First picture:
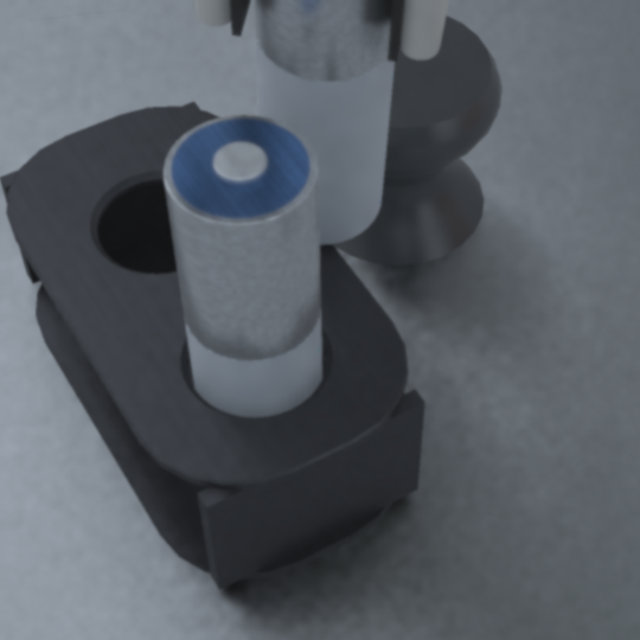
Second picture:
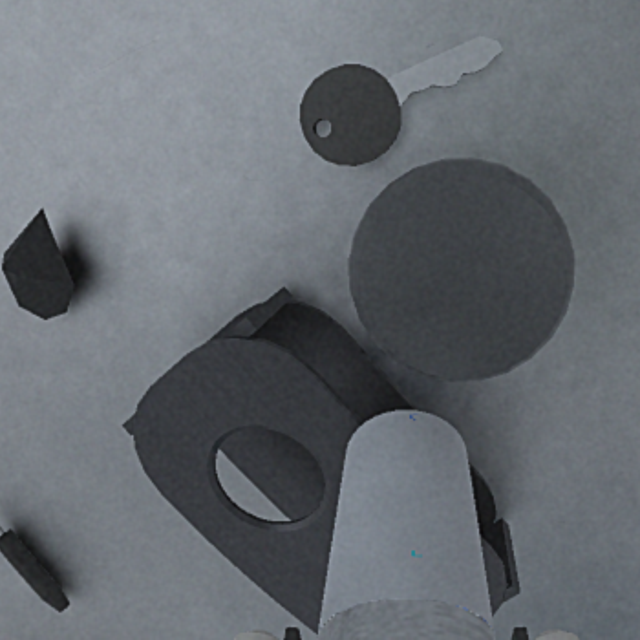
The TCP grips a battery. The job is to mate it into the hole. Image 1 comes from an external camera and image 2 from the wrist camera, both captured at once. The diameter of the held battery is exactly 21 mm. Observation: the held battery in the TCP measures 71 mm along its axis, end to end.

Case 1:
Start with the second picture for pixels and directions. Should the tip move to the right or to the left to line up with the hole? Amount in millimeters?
23 mm left
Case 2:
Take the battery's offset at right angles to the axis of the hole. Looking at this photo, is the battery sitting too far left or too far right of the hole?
It's sitting too far right.
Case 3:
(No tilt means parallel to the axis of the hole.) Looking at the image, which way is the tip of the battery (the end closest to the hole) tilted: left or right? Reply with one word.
left
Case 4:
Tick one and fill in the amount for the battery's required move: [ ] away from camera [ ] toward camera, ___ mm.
Away from camera, 16 mm
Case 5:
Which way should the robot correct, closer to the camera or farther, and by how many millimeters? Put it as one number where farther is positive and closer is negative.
+16 mm
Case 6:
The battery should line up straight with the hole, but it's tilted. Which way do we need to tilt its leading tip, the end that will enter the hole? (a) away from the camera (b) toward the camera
a
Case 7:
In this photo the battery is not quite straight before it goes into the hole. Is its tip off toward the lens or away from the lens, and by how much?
Toward the lens, 6°
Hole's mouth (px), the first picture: (161, 220)
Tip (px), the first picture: (321, 195)
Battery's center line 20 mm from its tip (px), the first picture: (323, 119)
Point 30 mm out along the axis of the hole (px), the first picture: (139, 85)
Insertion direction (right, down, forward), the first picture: [0.00, 0.55, 0.83]
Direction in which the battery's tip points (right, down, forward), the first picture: [-0.03, 0.44, 0.90]
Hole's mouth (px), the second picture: (266, 481)
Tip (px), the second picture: (406, 458)
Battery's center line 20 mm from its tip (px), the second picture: (406, 536)
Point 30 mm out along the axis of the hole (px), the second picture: (213, 580)
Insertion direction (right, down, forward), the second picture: [0.06, -0.07, 1.00]
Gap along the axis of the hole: 2 mm
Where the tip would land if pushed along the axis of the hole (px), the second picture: (407, 452)
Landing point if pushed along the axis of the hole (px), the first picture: (321, 205)
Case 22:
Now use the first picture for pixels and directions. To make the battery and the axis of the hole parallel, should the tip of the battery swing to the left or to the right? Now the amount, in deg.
1 degree right
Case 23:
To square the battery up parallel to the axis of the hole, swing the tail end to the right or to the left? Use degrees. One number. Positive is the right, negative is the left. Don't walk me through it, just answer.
-1
